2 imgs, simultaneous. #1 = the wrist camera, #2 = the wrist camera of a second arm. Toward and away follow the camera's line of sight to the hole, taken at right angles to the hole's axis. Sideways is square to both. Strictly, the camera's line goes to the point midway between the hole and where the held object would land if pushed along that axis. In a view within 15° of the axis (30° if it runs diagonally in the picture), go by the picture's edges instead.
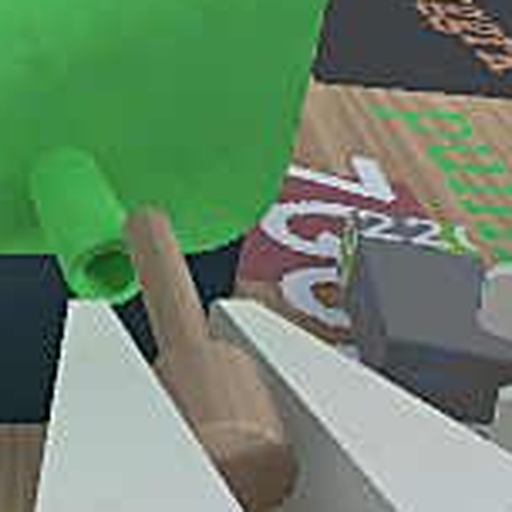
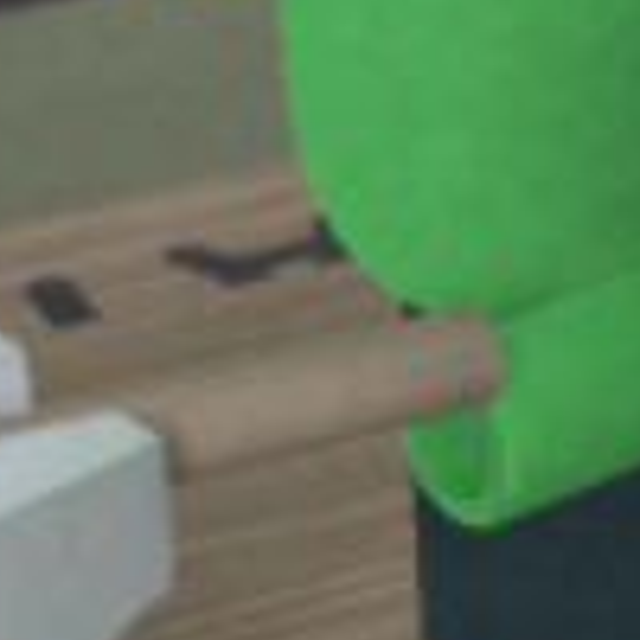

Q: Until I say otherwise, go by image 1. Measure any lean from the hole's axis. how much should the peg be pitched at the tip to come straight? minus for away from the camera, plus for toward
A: +7°
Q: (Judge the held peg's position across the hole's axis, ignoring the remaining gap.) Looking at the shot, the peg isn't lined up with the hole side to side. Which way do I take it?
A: Left
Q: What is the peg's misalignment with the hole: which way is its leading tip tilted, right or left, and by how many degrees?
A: Right, 6 degrees
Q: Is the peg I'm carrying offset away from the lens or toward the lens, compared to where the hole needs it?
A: It's offset toward the lens.
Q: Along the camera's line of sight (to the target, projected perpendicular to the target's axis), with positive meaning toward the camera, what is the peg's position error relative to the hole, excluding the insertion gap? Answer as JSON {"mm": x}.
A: {"mm": 3.9}
